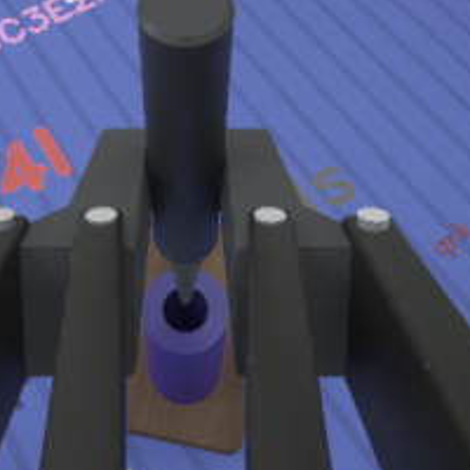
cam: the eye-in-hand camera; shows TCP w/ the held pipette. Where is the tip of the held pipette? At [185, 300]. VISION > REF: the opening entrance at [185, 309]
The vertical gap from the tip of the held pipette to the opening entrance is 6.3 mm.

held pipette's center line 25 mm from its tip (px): [185, 260]
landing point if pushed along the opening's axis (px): [185, 309]
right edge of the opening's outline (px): [208, 309]
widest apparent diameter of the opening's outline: 46 px
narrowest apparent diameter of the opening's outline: 46 px
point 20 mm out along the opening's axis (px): [185, 279]
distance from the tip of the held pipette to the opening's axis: 0 mm
